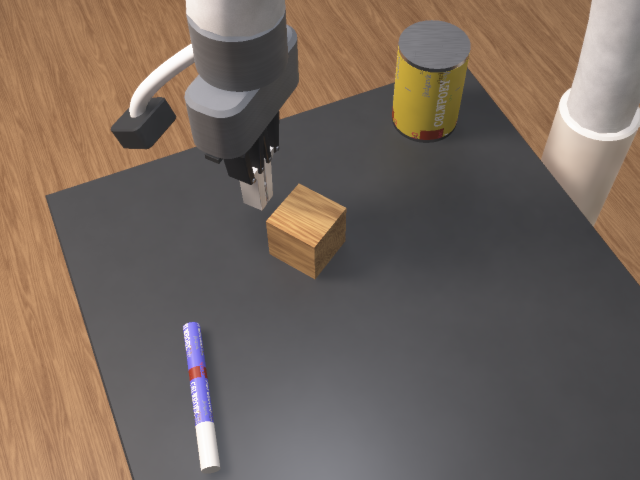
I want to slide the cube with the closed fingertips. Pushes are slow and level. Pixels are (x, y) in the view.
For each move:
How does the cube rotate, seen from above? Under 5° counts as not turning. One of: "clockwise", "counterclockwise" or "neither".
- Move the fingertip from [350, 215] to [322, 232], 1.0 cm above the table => neither
